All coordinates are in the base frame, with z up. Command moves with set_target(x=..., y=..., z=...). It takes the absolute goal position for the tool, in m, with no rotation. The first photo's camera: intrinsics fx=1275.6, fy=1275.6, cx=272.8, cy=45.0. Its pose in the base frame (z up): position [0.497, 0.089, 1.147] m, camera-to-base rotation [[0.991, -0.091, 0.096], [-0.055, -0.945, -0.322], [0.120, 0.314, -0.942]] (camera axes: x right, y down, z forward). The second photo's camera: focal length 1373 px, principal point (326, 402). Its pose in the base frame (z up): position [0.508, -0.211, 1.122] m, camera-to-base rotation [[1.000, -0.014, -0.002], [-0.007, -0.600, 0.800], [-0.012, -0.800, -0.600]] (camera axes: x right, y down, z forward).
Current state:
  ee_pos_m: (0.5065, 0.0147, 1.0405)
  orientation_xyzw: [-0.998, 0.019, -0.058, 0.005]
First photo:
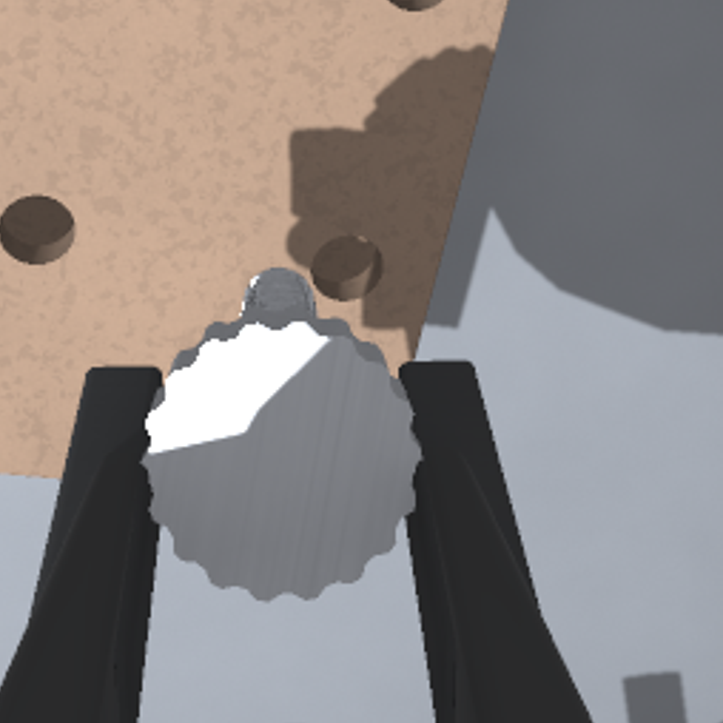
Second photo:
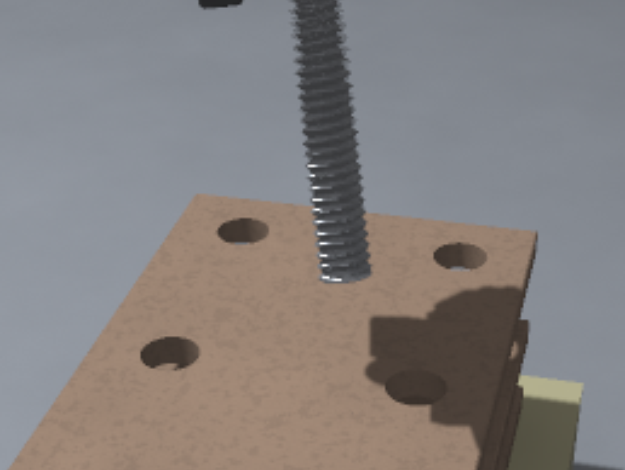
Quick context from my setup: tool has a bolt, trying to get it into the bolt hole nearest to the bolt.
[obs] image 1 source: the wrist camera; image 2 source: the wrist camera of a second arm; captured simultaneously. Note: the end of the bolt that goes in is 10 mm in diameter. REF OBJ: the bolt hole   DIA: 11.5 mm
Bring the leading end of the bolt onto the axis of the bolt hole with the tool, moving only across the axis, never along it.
set_target(x=0.5193, y=0.0077, z=1.0405)

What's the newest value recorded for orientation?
[-0.998, 0.019, -0.058, 0.005]

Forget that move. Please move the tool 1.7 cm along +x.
set_target(x=0.5235, y=0.0147, z=1.0405)
